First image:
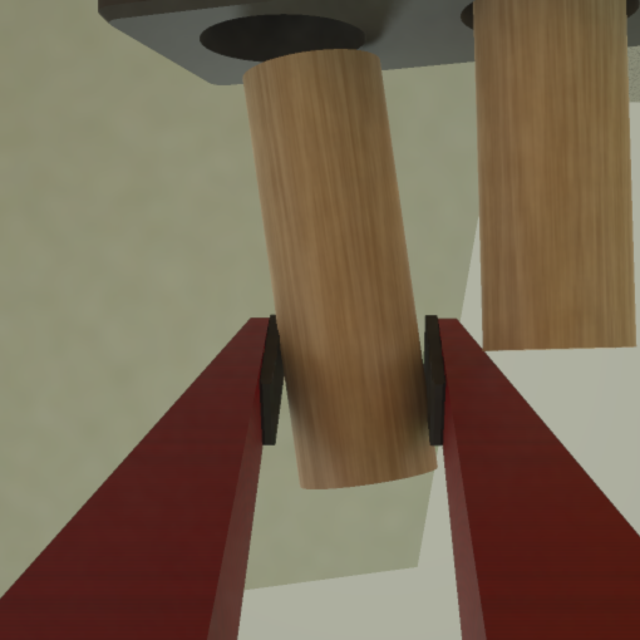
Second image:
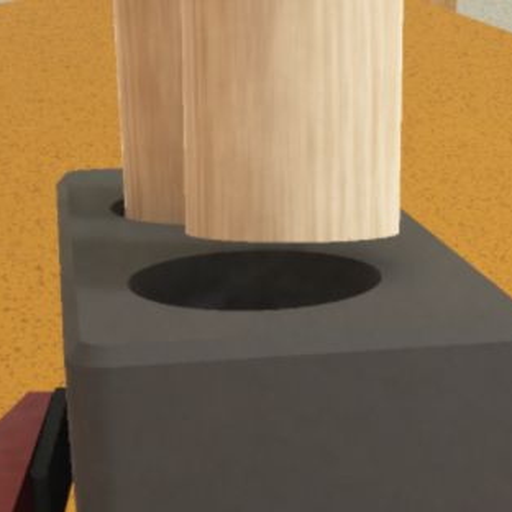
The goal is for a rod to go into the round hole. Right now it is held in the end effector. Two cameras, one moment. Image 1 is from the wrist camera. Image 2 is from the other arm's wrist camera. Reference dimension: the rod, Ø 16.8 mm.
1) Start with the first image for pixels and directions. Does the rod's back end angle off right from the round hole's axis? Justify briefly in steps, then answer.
Leading end at [311, 70]
30 mm back along its center line: [346, 315]
If it were straight, that would be at [317, 317]
The difference has a component of 28.4 px right
At about 8.28 px/mm, that's 28.4 / 8.28 = 3.4 mm
Its back end leans asin(3.4 / 30) = 7° that way, so its leading end points left
So: Yes
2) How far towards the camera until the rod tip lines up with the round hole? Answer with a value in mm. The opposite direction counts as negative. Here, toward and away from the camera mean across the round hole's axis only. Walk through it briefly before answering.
The first image: leading end at [311, 70], round hole at [283, 40]
The second image: leading end at [292, 231], round hole at [254, 278]
Let g be the gap along the axis, d the offset away from the first image's camera, and s the offset to the right in the first image
s ≈ 3.3 mm
In the first image it looks 3.5 mm out along the axis: 0.96 g + 0.28 d = 3.5
In the second image it looks 3.0 mm across the axis (right is positive): 0.98 d + 0.19 s = 3.0
Solving: g = 2.9 mm, d = 2.4 mm
So: 2.4
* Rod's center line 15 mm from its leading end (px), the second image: [291, 33]
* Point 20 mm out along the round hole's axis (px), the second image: [247, 9]
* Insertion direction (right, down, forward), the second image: [0.02, 0.94, 0.34]
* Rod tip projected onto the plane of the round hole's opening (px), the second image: [292, 268]
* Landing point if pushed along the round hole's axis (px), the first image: [311, 45]
